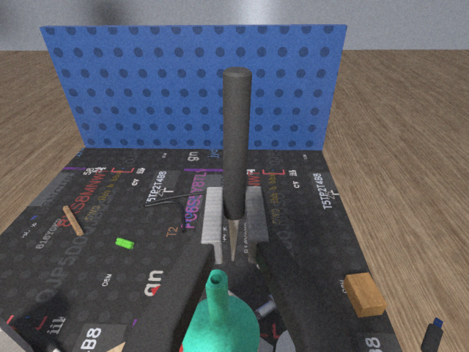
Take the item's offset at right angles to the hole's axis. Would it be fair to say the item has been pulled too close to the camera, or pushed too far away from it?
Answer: pushed
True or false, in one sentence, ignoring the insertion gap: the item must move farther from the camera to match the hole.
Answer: False, it must not move farther from the camera.
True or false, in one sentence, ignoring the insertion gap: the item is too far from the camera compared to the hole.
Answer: True, it is too far from the camera.
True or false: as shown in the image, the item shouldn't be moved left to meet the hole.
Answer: False
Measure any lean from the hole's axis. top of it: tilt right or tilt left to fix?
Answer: left
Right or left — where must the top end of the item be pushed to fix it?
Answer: It must be pushed to the left.
